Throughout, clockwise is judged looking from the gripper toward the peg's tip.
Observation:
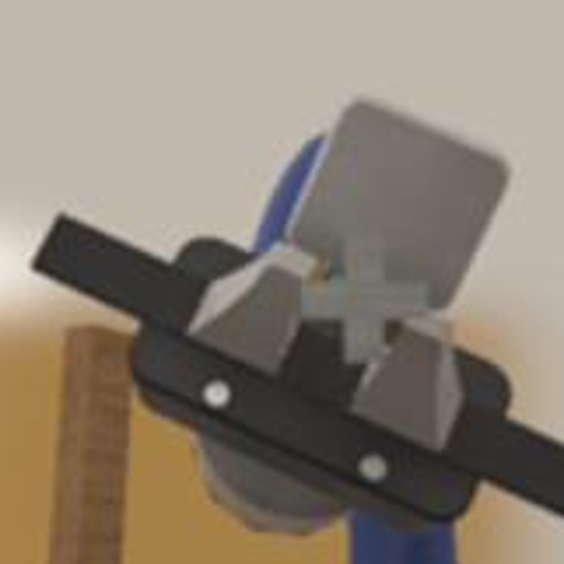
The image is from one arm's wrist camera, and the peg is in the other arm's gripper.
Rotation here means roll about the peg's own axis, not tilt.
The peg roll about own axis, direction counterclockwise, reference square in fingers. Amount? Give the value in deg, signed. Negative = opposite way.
-24.2
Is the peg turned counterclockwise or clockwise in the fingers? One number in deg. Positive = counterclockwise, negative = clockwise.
-24.2
